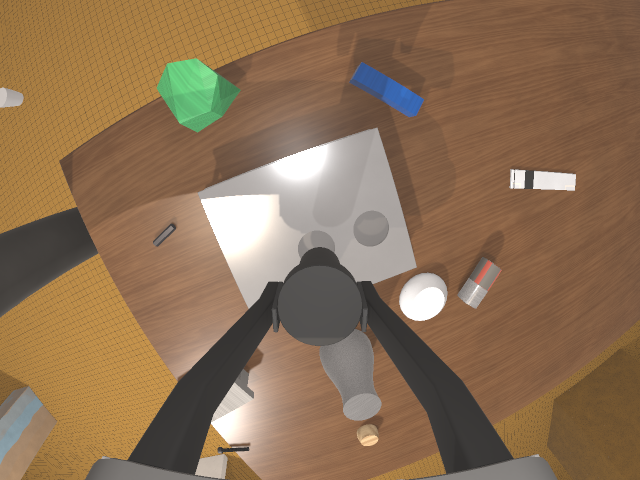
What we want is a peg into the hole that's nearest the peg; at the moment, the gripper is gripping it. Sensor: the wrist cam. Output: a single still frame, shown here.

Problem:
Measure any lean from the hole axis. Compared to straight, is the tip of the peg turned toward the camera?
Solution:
No
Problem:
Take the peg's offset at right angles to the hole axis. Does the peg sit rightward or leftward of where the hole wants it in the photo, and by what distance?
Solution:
Leftward, 1.7 mm
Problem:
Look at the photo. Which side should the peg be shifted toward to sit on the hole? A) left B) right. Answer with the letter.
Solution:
B
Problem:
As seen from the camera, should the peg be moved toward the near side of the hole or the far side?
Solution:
near
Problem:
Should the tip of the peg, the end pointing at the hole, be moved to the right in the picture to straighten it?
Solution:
No
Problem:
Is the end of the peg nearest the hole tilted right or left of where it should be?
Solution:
right
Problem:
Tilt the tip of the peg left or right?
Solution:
Left
